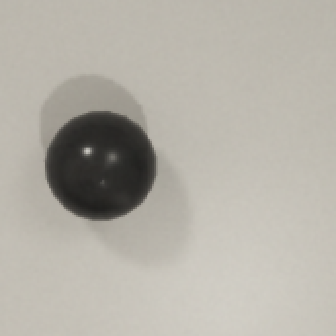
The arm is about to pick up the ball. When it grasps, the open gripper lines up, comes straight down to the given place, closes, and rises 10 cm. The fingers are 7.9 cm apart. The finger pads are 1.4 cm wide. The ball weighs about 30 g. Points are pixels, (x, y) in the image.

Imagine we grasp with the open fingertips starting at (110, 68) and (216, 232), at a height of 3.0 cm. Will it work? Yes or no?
No
